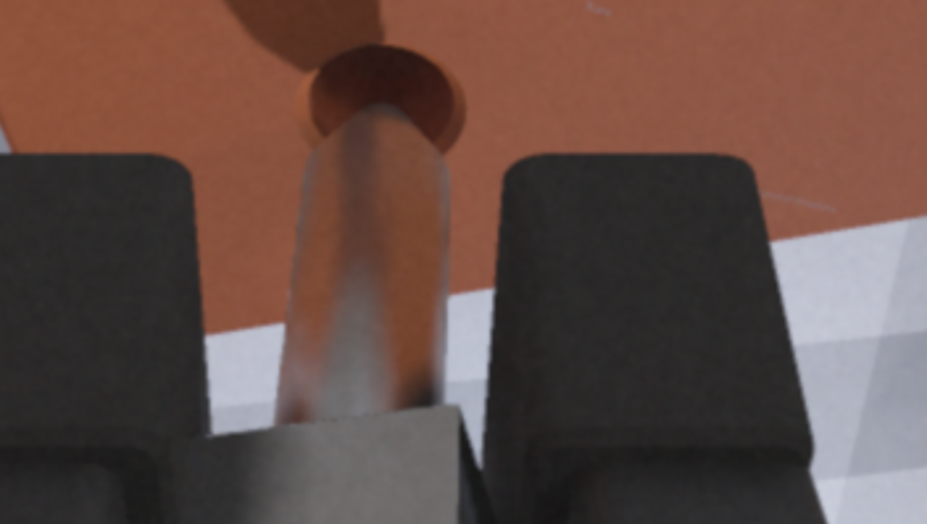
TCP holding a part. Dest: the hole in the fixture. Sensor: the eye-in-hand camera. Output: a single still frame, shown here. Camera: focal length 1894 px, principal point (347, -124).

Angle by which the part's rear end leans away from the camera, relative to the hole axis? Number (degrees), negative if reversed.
+1
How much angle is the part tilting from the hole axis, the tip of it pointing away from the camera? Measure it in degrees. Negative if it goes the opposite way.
-1
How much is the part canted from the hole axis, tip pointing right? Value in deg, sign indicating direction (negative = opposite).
+2
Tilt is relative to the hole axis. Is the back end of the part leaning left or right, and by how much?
Left, 2°
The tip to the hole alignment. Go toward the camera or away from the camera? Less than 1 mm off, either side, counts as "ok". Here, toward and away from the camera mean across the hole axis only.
ok
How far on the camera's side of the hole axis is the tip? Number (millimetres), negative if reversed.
+0.1
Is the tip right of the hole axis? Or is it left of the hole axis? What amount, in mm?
0.0 mm
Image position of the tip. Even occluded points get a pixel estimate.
(381, 124)
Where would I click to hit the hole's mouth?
(380, 110)
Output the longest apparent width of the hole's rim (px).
147 px
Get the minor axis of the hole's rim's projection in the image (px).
114 px
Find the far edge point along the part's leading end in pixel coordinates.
(380, 144)
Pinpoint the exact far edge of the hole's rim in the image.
(379, 167)
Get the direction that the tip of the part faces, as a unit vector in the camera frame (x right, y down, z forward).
[0.06, -0.54, 0.84]
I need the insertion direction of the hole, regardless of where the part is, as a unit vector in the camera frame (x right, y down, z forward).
[0.03, -0.53, 0.85]
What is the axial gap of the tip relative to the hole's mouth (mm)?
1.3 mm
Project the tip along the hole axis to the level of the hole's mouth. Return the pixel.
(381, 108)
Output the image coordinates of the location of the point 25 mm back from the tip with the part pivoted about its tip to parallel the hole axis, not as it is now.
(374, 504)
